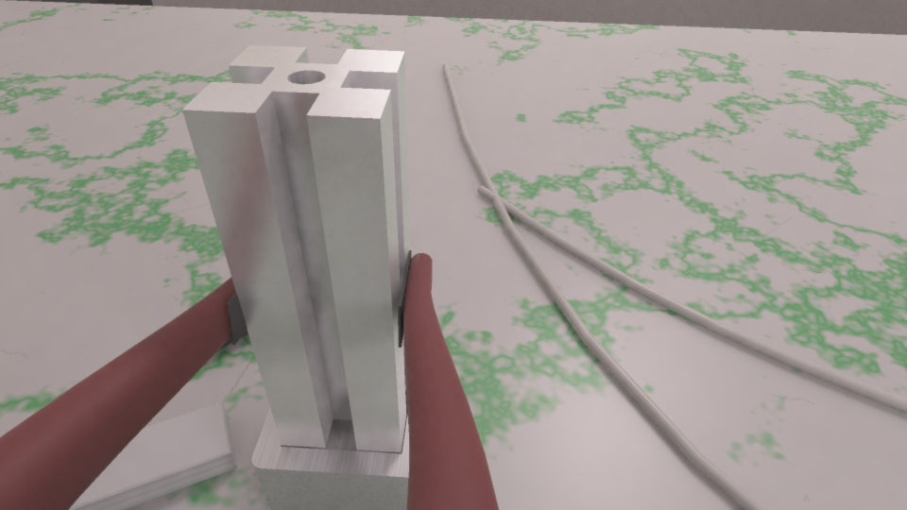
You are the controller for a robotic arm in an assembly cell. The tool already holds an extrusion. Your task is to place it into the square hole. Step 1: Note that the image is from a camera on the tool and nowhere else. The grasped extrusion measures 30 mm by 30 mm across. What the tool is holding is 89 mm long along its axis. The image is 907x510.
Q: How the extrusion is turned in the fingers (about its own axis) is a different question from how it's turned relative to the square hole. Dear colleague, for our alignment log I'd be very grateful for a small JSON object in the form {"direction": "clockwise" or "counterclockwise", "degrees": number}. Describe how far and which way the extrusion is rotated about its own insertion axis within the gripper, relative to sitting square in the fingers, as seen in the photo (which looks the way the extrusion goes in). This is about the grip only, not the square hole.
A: {"direction": "clockwise", "degrees": 3.1}
